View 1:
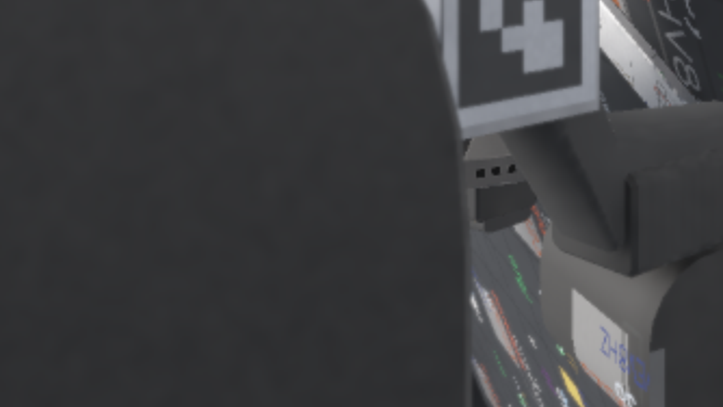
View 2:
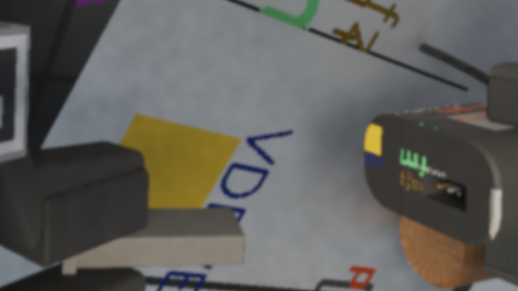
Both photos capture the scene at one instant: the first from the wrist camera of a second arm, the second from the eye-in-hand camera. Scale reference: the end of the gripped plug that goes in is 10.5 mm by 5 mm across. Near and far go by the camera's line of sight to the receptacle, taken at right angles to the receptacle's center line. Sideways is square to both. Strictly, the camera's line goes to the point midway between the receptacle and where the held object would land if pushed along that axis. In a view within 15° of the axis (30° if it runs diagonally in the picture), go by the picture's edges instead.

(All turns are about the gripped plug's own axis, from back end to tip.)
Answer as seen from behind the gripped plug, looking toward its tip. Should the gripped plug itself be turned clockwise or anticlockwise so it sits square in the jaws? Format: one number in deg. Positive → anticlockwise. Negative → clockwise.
5

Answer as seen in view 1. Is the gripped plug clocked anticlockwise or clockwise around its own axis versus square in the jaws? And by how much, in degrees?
5 degrees anticlockwise

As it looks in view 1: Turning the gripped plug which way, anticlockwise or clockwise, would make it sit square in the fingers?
Clockwise

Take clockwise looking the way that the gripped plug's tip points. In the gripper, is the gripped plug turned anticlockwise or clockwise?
Clockwise
